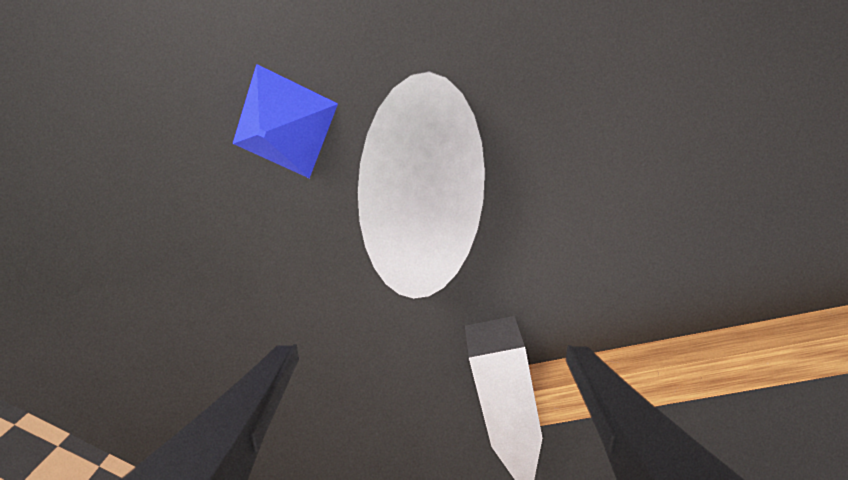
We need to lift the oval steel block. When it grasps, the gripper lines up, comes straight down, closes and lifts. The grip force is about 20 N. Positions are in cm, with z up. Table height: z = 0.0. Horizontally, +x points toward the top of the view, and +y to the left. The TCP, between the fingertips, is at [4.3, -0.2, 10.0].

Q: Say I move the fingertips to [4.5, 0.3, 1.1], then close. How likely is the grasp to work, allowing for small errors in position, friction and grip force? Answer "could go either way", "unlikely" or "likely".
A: could go either way
